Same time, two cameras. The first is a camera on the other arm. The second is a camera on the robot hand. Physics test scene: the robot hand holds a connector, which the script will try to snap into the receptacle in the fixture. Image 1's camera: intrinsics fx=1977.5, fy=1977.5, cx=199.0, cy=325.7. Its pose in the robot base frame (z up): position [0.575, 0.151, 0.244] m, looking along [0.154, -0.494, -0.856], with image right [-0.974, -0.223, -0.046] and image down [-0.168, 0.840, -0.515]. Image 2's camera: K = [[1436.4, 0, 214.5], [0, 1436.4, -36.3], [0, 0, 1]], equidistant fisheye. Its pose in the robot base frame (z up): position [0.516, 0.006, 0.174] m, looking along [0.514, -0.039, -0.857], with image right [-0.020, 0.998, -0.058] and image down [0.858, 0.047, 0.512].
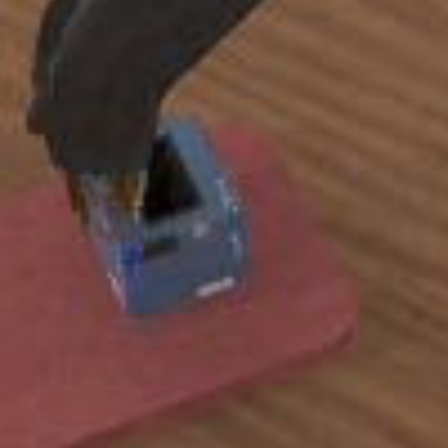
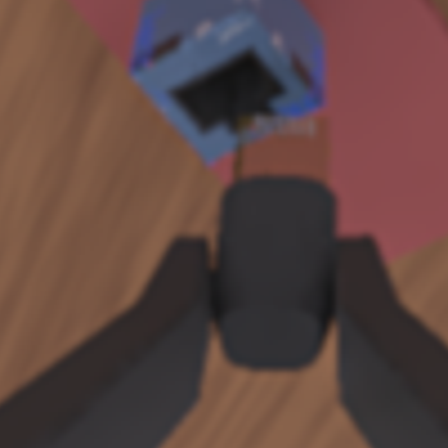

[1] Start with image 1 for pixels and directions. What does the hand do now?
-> Swing the connector's back end 2 degrees toward the viewer, pivoting on its leading end. Roll it 31 degrees anticlockwise, as seen from its back end. Shift the connector 5.9 mm to the right and 6.2 mm away from the viewer. Then push it straight in.
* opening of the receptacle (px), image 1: (158, 179)
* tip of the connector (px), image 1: (117, 204)
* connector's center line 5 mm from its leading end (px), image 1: (113, 182)
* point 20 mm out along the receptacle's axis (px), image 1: (148, 89)
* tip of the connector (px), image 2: (285, 135)
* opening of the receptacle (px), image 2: (226, 91)
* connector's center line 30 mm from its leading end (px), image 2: (273, 303)
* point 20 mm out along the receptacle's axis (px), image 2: (218, 190)
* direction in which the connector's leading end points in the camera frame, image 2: [0.08, -0.54, 0.84]
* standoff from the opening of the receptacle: 4.2 mm
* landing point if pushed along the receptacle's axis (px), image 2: (285, 115)
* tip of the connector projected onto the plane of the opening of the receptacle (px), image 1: (119, 222)
